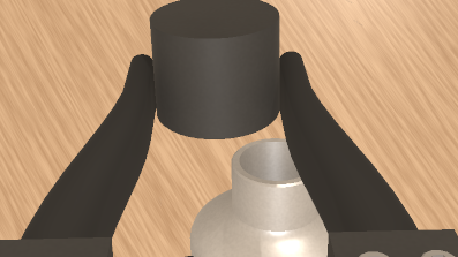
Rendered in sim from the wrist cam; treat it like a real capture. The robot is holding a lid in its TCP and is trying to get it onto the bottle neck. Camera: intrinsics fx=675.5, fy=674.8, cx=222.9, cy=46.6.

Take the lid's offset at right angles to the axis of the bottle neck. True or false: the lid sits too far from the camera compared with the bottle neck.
False
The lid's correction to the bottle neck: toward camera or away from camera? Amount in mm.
Away from camera, 10 mm.
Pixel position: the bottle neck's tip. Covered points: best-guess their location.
[276, 160]
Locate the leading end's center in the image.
[218, 109]
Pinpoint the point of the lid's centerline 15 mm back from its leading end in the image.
[215, 49]
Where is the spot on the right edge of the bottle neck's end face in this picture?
[320, 159]
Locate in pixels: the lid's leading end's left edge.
[157, 110]
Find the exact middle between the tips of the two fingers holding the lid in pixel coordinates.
[217, 79]
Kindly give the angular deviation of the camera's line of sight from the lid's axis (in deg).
62.8°
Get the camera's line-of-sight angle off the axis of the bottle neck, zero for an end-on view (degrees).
58.5°
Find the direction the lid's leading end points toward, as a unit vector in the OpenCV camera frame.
[0.03, 0.93, 0.37]
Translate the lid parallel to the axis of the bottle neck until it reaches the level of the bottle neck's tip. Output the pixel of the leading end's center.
[220, 182]
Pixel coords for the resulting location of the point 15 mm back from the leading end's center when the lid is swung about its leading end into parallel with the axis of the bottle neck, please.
[216, 49]
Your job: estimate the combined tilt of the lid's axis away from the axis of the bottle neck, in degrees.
0.5°
